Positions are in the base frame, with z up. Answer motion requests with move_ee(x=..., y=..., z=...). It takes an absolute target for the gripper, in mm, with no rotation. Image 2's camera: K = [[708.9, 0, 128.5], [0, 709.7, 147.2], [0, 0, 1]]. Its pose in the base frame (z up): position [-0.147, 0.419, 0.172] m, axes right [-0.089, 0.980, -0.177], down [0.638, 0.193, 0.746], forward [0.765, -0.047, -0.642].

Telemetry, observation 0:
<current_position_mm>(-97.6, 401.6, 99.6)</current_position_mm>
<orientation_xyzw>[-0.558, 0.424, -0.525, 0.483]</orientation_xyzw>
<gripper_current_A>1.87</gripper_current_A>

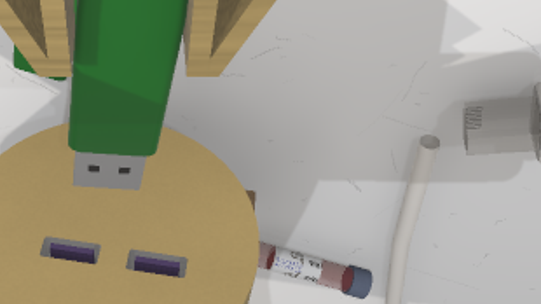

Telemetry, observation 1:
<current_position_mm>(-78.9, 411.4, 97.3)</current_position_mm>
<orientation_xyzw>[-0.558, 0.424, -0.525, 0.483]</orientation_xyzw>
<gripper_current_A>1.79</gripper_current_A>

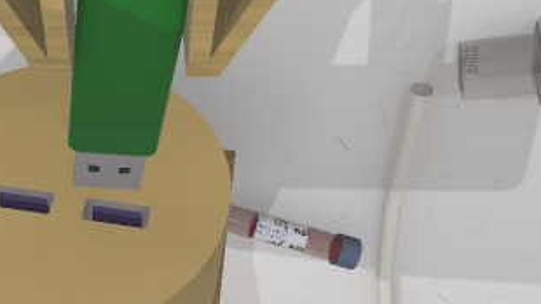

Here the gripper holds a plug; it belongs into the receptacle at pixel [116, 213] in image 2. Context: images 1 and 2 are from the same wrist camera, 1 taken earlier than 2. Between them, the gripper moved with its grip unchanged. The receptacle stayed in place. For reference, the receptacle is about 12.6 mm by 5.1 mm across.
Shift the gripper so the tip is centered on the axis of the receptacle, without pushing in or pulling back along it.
move_ee(x=-79.1, y=413.1, z=97.7)

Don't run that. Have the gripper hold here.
move_ee(x=-78.9, y=411.4, z=97.3)

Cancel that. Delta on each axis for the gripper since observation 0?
(18.7, 9.8, -2.3)
